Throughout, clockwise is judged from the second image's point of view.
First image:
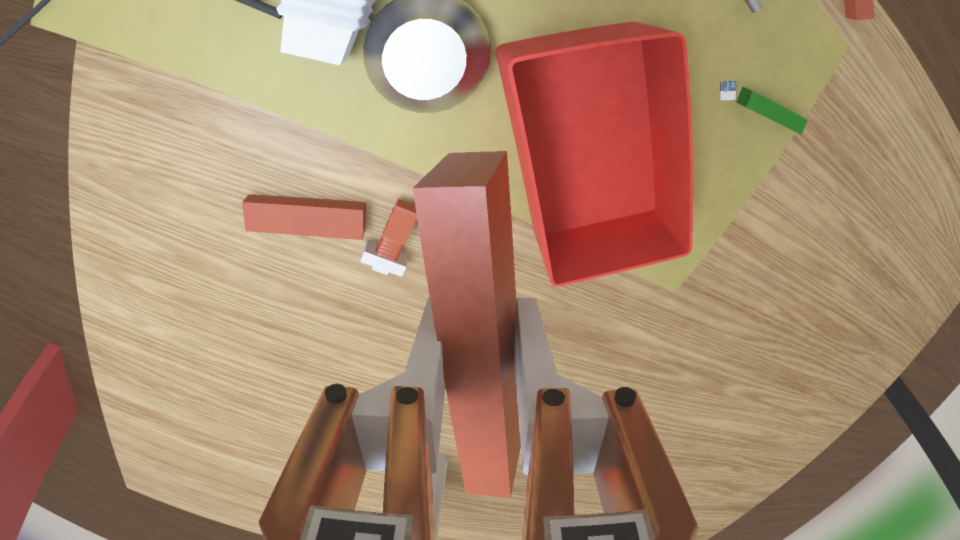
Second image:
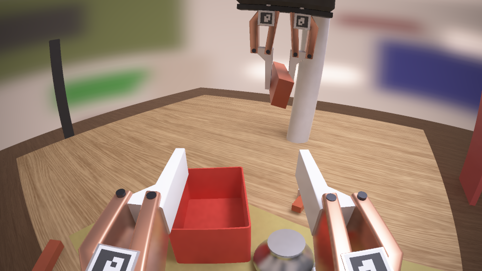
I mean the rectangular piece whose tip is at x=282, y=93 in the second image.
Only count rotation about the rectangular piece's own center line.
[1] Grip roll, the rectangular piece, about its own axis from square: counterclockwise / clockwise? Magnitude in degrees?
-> 11° clockwise
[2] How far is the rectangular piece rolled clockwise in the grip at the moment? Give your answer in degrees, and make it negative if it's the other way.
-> 11
